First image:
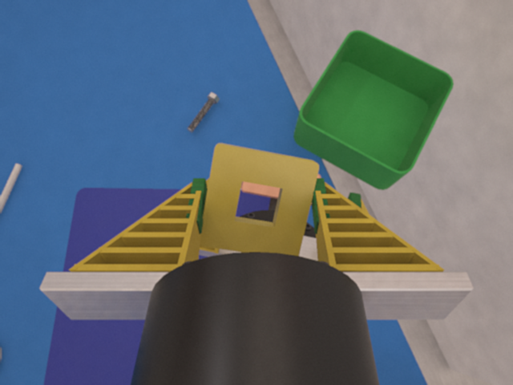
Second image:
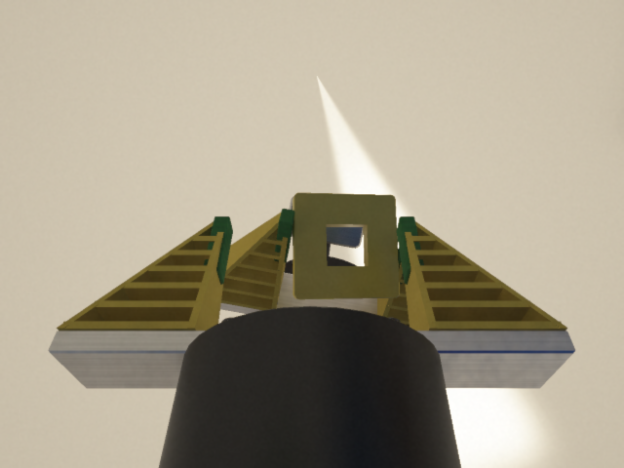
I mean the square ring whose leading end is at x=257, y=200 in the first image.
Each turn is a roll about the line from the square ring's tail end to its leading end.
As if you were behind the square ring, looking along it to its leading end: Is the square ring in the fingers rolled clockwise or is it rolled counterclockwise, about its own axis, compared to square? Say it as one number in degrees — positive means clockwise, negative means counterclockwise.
+11
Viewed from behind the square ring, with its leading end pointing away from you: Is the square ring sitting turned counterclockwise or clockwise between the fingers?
Clockwise
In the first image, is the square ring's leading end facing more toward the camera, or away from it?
Away
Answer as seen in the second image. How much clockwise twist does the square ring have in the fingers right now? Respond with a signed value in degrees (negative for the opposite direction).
-11
